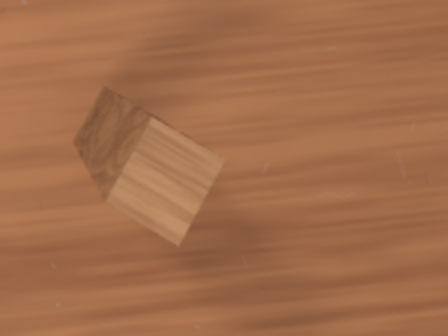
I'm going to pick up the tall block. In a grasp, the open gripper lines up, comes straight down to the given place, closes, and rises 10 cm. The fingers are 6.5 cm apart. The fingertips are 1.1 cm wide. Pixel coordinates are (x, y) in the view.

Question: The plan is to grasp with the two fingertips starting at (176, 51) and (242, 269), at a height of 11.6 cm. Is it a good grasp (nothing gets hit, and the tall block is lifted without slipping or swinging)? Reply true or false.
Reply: false
